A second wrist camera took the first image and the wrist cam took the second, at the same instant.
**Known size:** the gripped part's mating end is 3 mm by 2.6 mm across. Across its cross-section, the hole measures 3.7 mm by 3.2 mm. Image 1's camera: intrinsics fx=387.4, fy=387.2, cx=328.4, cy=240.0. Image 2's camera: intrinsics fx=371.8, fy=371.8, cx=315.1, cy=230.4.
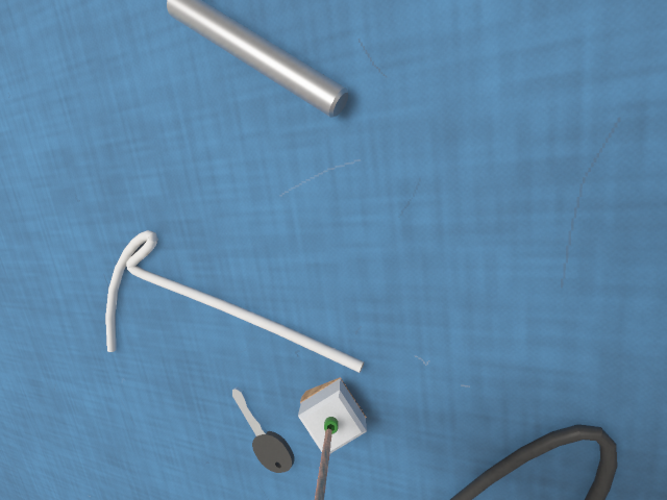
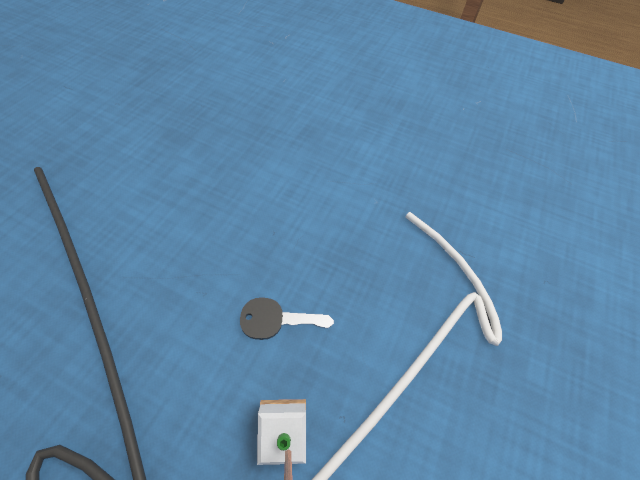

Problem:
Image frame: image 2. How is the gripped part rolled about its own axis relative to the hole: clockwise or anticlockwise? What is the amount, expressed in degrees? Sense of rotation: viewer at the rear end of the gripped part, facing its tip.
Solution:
Hard to tell from this view: somewhere between 5 degrees clockwise and 30 degrees anticlockwise. A closer look or another angle would help.
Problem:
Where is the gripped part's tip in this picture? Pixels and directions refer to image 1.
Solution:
(328, 431)
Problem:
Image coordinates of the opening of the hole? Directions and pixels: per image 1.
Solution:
(331, 427)
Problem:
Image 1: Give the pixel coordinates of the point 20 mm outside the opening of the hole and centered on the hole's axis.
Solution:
(328, 455)
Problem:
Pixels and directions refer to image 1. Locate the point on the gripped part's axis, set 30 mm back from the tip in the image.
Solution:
(322, 479)
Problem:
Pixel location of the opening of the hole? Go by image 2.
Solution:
(283, 443)
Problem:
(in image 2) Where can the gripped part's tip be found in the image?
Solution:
(288, 452)
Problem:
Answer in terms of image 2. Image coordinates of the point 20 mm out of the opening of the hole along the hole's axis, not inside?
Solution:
(282, 465)
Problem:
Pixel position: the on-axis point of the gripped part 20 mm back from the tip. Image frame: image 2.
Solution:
(288, 475)
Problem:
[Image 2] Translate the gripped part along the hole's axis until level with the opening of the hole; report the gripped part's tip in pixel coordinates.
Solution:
(288, 445)
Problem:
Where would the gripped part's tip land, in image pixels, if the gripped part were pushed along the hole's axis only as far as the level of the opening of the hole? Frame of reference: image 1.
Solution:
(329, 422)
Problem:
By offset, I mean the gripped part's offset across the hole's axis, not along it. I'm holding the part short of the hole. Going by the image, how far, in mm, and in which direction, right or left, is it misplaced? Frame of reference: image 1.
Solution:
0.7 mm, left
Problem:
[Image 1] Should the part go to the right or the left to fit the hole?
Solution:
It should go to the right.
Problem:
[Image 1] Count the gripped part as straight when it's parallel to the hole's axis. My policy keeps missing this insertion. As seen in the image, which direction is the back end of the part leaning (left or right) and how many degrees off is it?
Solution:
Left, 2 degrees
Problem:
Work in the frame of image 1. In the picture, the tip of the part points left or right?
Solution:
right
